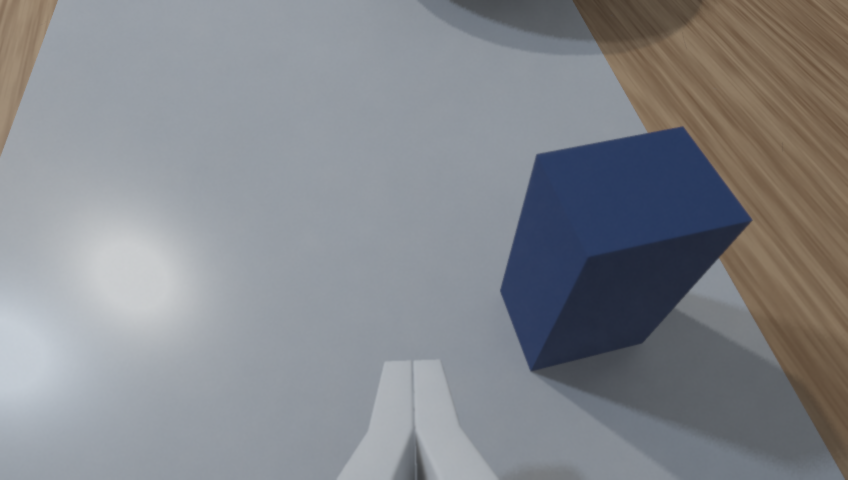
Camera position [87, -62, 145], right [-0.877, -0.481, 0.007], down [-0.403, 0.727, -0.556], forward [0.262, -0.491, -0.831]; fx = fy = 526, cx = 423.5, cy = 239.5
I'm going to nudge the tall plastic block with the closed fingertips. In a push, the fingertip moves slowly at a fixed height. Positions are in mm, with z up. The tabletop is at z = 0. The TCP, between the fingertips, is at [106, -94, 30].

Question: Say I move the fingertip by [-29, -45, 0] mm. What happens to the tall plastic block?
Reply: It slides, and turns counterclockwise by about 25° (seen from above).
